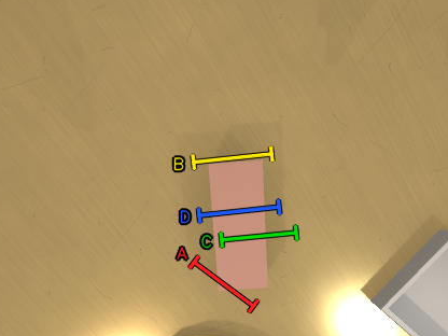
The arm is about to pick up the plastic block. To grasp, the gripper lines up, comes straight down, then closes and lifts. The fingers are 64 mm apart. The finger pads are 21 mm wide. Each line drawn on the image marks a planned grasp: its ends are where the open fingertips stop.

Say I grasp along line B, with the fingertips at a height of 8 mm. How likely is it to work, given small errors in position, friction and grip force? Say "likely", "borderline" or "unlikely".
likely
